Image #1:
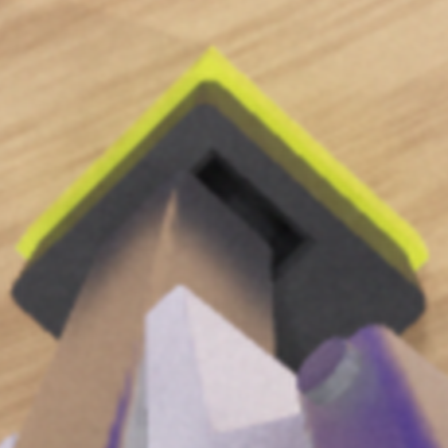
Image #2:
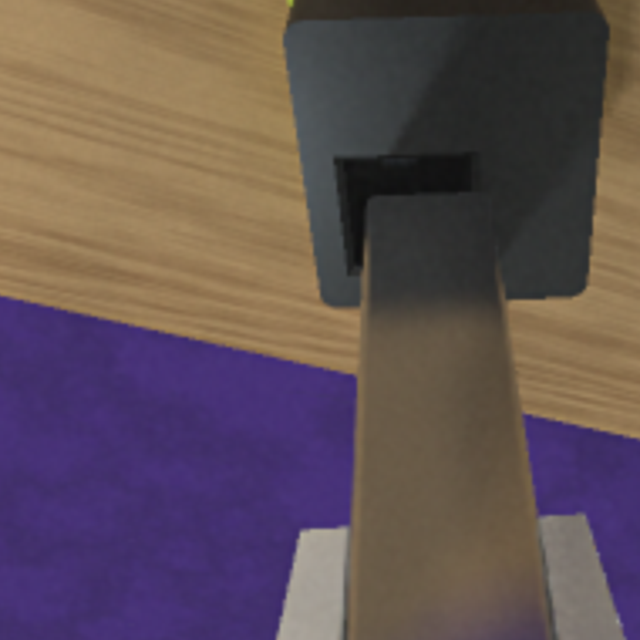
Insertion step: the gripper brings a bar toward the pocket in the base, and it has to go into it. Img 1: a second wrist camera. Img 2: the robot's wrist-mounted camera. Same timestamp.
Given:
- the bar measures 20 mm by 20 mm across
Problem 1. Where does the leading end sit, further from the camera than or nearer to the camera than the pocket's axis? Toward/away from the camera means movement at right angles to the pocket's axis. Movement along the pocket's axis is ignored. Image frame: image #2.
further
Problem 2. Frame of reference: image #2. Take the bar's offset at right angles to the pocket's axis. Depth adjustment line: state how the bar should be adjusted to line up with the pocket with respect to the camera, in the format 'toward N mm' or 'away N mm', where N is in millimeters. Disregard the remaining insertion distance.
toward 3.5 mm
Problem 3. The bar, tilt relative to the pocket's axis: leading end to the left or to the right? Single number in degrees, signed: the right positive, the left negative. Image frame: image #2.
0
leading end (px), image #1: (183, 249)
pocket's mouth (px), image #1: (214, 245)
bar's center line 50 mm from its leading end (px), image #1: (160, 374)
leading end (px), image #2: (430, 246)
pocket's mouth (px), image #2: (411, 217)
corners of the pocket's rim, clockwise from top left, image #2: (342, 164), (472, 159), (473, 265), (354, 270)
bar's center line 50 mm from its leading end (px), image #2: (441, 471)
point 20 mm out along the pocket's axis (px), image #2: (412, 288)
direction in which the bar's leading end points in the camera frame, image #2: [-0.06, -0.63, 0.77]
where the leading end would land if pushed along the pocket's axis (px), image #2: (430, 234)
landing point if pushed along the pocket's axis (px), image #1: (185, 243)
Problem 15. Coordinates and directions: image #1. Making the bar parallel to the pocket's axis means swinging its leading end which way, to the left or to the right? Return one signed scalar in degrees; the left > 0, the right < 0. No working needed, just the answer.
0
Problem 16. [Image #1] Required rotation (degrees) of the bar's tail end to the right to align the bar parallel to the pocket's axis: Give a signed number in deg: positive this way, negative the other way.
0
